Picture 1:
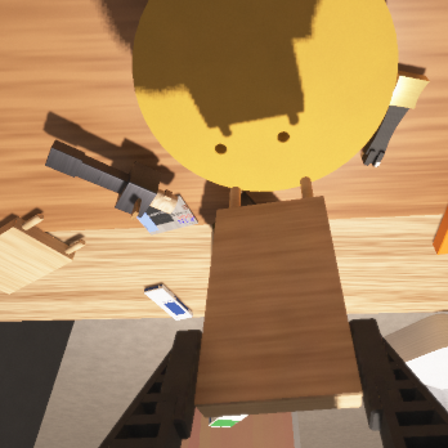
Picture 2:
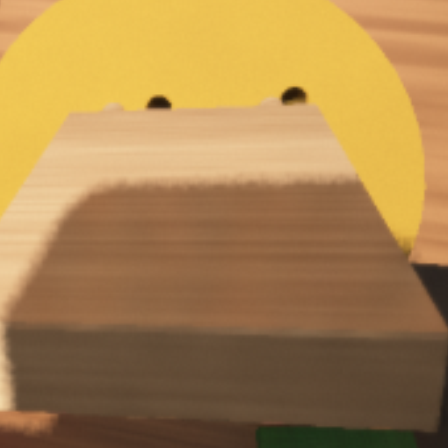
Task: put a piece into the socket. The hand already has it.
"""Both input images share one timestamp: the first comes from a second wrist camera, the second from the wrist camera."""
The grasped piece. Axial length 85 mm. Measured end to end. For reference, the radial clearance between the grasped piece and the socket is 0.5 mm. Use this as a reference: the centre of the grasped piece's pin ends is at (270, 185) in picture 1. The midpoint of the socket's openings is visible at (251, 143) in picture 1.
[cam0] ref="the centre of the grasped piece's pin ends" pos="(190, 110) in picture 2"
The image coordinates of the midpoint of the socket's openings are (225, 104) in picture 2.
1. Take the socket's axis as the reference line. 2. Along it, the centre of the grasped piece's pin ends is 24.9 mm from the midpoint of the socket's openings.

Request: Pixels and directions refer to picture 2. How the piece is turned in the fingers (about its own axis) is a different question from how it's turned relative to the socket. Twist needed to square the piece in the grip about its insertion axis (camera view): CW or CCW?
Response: CW
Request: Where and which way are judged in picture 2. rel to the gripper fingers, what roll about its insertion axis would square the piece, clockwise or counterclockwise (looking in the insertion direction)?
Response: clockwise
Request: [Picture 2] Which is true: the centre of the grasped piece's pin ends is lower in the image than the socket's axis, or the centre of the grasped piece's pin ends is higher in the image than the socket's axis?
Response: higher
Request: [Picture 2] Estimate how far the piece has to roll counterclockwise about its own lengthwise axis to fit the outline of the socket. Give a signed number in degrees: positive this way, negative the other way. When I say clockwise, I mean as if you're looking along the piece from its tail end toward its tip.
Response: 1.8
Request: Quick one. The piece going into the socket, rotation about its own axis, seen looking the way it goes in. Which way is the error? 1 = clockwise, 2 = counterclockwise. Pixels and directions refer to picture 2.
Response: 1
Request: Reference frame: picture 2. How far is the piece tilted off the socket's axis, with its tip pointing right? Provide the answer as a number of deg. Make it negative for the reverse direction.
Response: -1.5
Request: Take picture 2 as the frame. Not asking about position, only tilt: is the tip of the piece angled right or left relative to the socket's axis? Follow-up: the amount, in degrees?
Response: left, 1.5°
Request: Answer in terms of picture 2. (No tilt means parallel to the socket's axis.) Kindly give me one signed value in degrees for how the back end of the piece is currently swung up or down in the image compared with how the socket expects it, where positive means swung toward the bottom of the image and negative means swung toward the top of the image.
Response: +3.7°
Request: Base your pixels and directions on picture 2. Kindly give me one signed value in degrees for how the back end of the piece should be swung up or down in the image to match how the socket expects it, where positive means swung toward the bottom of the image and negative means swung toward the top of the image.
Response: -3.7°
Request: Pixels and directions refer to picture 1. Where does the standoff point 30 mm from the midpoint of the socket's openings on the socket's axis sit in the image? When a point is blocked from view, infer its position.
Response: (253, 189)
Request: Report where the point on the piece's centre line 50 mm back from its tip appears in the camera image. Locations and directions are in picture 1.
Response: (274, 287)
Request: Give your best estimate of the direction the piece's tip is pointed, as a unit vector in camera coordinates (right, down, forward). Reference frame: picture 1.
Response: [-0.01, -0.72, 0.70]
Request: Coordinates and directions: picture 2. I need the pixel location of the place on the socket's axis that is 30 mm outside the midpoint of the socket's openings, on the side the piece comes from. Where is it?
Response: (226, 134)
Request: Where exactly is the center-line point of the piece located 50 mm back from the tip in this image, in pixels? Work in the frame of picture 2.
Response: (185, 212)
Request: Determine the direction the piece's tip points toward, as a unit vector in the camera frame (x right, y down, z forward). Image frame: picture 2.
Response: [0.18, -0.37, 0.91]
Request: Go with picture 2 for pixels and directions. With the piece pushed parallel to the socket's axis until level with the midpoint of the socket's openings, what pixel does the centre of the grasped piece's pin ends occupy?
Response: (195, 89)
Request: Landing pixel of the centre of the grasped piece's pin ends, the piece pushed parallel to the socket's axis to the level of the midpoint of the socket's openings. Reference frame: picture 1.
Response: (267, 147)
